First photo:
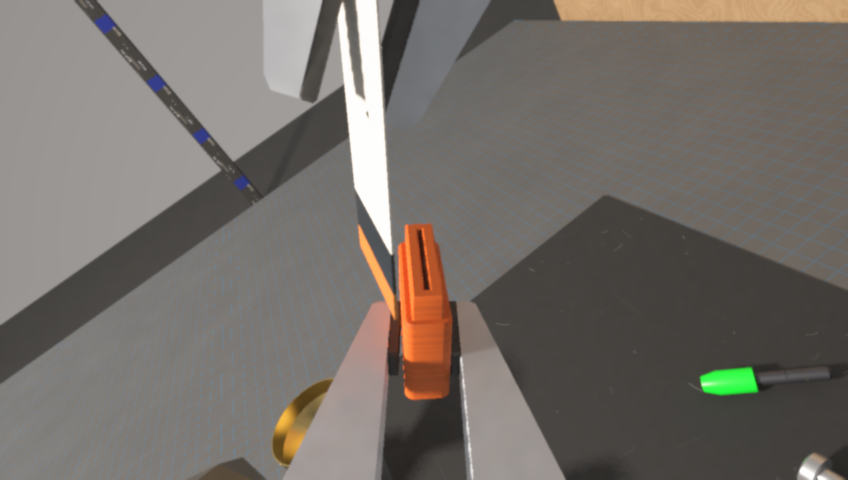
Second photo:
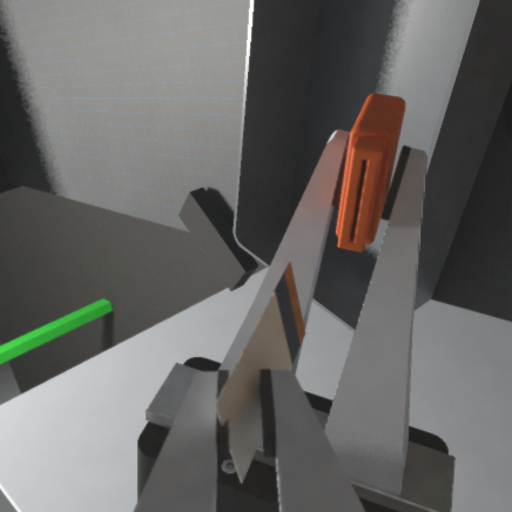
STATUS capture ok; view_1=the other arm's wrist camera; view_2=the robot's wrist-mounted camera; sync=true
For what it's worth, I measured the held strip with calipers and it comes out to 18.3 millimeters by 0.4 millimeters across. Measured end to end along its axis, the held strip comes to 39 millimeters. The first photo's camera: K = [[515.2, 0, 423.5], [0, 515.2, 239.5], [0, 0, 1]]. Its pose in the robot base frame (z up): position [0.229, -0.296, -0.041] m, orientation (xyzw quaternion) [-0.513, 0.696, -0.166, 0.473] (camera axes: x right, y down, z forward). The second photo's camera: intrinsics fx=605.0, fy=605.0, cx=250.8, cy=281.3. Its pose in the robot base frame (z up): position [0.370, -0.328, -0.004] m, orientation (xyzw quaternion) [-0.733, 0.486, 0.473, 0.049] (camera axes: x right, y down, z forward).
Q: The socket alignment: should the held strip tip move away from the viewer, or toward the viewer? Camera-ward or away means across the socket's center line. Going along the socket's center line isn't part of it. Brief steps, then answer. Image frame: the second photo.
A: The second photo: tip at (297, 299), socket at (357, 203)
The first photo: tip at (377, 278), socket at (423, 256)
Let g be the gap along the axis, d the offset away from the second photo's camera, and s the offset to the right in the second photo
s ≈ -4.0 mm
In the second photo it looks 22.6 mm out along the axis: 0.53 g + 0.85 d + 0.03 s = 22.6
In the first photo it looks -3.2 mm out along the axis: 0.81 g - 0.58 d - 0.07 s = -3.2
Solving: g = 10.3 mm, d = 20.3 mm
Answer: Toward
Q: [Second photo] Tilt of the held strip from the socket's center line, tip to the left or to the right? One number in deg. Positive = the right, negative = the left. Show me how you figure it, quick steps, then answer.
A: Tip at (297, 299)
30 mm back along its center line: (248, 404)
If it were straight, that would be at (251, 407)
The difference has a component of 4.2 px to the left
At about 5.88 px/mm, that's 4.2 / 5.88 = 0.7 mm
Its back end leans asin(0.7 / 30) = 1° that way, so its tip points to the right
Answer: 1
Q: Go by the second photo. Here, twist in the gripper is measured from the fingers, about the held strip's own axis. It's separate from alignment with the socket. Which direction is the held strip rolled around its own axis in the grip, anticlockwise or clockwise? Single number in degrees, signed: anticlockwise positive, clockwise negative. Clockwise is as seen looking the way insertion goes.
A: 12
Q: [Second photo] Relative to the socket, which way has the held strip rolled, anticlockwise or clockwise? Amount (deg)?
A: Anticlockwise, 15°
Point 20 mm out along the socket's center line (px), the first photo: (423, 156)
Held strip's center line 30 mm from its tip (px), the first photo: (359, 59)
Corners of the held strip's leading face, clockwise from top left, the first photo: (361, 246), (363, 246), (397, 317), (394, 318)
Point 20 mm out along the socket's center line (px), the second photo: (335, 261)
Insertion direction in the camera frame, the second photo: [0.32, -0.60, 0.74]
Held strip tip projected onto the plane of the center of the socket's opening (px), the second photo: (309, 270)
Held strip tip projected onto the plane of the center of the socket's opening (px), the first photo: (380, 332)
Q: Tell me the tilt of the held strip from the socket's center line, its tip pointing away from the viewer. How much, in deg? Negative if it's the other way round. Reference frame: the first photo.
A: -1
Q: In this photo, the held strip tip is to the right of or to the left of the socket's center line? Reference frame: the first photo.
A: Left
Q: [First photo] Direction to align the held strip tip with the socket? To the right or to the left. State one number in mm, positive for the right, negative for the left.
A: 7.3
